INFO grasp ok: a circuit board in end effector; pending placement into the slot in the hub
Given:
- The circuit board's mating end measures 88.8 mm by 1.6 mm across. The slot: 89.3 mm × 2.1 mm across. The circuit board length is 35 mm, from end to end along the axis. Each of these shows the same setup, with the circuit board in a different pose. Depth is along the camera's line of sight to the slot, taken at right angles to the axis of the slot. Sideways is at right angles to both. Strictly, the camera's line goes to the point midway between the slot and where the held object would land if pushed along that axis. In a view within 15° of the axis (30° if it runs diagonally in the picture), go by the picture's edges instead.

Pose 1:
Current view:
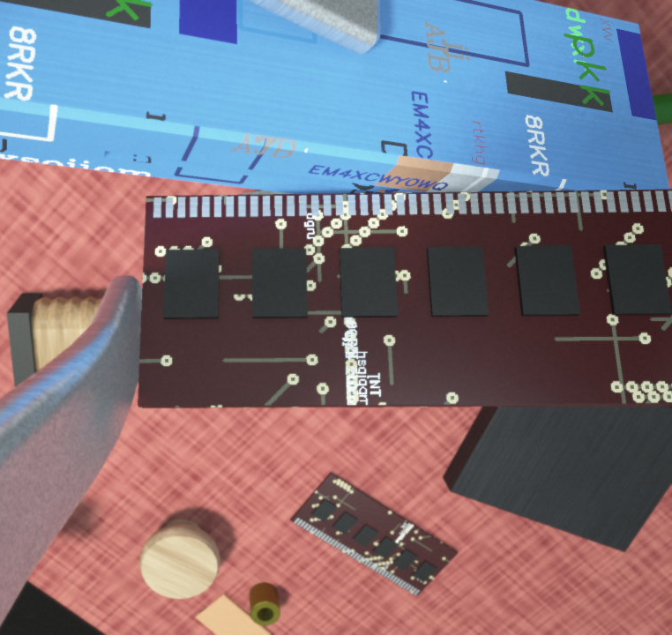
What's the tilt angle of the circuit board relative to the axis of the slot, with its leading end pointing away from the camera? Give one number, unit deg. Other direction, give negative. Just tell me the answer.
0

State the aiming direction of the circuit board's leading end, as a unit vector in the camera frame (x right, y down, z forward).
[0.00, -0.96, 0.27]

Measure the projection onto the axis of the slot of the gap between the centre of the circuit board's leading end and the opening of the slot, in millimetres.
1.4 mm

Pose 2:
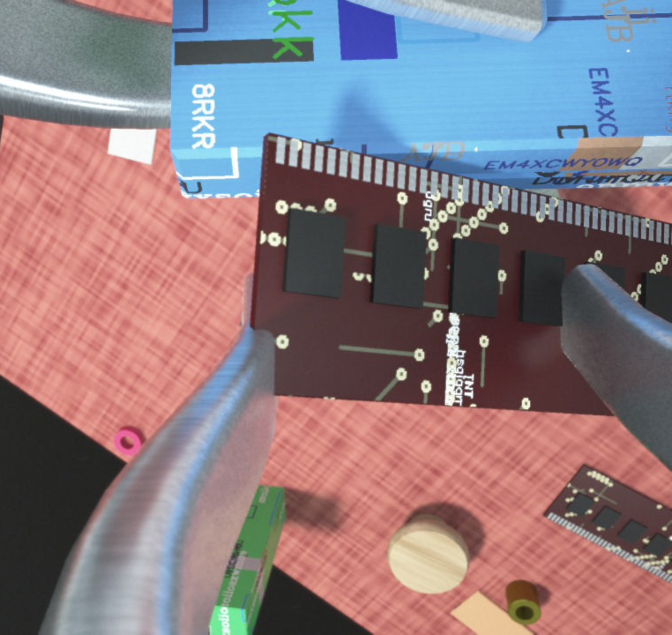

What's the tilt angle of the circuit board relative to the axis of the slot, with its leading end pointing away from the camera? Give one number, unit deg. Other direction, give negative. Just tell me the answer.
-8

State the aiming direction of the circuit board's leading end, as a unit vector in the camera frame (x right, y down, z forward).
[0.07, -0.99, 0.09]

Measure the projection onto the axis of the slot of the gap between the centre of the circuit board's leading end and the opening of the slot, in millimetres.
2.9 mm

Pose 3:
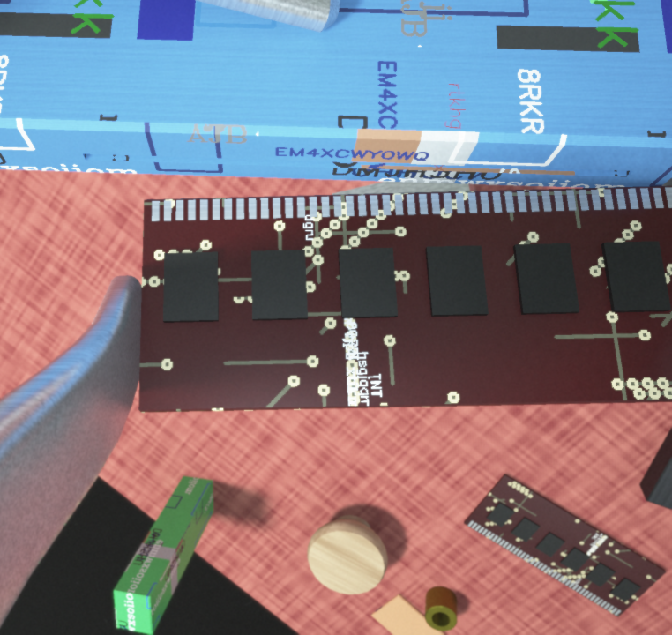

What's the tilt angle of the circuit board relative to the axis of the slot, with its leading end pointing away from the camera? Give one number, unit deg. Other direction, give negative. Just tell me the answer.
-1

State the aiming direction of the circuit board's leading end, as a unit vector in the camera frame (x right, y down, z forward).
[-0.02, -0.96, 0.28]

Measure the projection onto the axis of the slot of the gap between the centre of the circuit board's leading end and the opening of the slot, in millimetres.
3.6 mm

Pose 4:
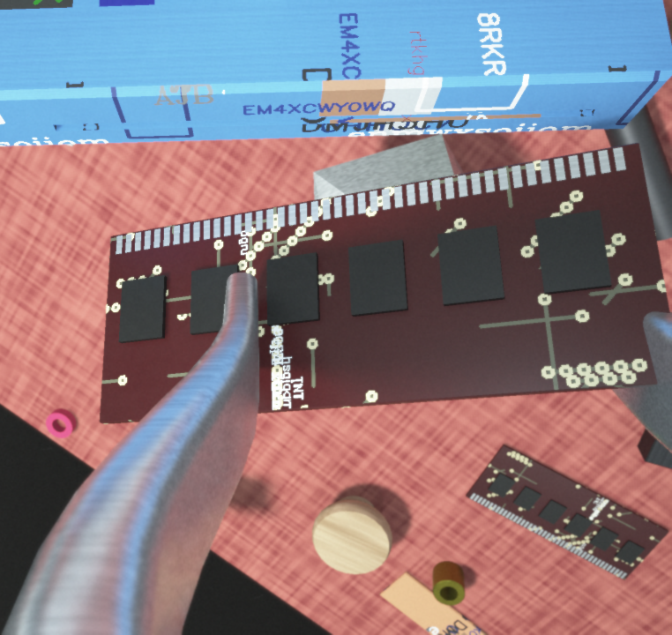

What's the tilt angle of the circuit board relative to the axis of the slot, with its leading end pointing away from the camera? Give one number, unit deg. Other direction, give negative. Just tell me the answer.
2

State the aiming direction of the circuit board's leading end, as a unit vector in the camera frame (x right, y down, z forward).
[0.00, -0.95, 0.31]

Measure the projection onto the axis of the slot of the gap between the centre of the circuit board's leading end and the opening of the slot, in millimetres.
11.8 mm

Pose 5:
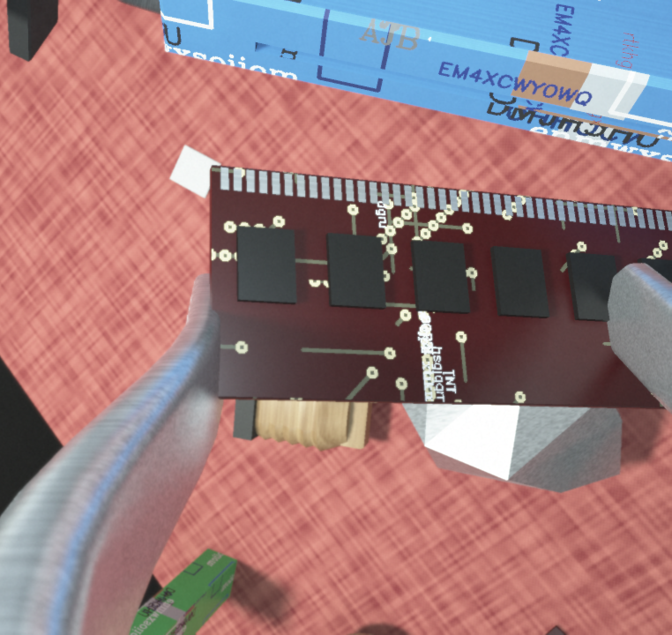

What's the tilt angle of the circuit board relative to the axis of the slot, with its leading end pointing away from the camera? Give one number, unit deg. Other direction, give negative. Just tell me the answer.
-15

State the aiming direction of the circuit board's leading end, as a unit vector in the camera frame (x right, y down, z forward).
[-0.02, -0.96, 0.28]

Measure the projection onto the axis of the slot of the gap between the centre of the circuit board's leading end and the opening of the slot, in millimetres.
15.2 mm

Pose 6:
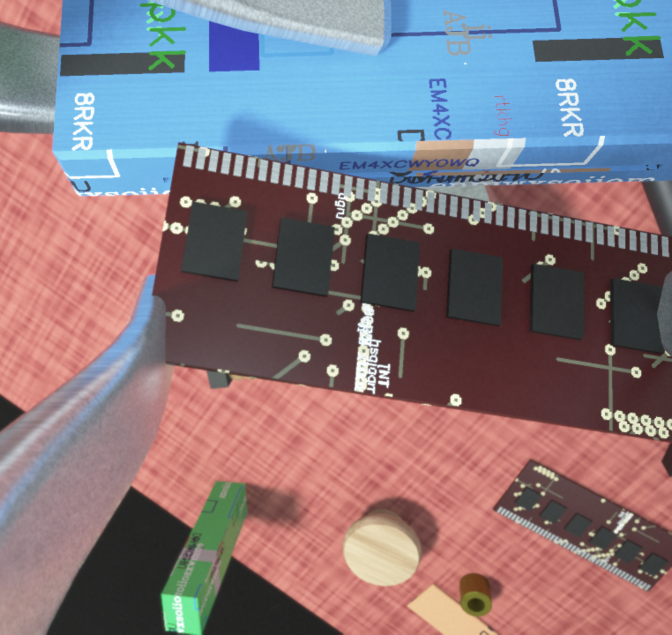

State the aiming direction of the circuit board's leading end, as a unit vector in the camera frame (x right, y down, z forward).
[0.13, -0.95, 0.28]

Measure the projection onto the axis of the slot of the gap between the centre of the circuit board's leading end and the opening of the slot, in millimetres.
8.4 mm

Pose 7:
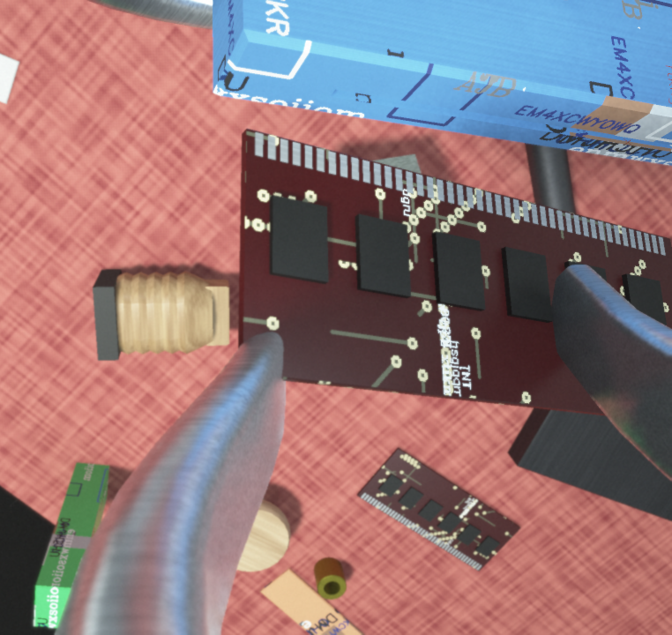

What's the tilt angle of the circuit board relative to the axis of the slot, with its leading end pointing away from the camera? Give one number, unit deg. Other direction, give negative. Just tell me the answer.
2

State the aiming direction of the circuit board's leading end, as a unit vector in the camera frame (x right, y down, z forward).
[0.01, -0.96, 0.29]

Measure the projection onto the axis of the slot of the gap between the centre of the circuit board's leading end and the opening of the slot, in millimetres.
12.7 mm

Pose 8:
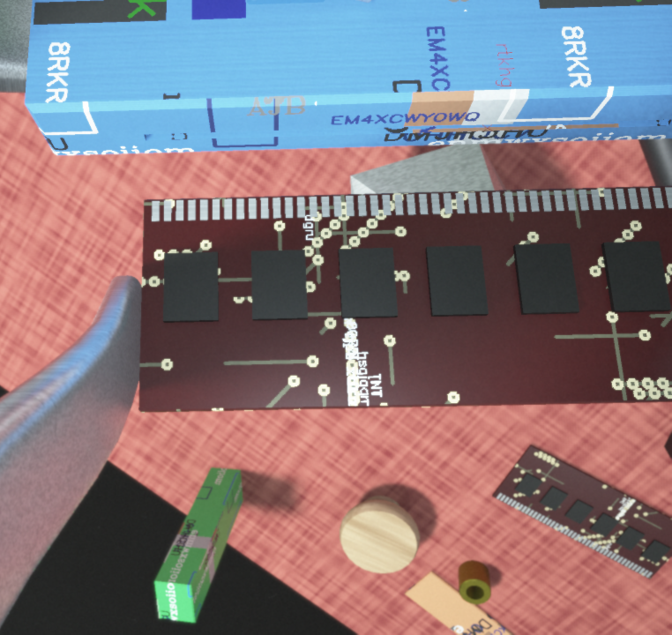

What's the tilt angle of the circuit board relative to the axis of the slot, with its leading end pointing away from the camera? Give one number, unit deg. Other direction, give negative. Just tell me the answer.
0

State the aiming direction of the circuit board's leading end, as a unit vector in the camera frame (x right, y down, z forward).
[-0.02, -0.96, 0.28]

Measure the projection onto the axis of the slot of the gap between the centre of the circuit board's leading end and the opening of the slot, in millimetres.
11.8 mm
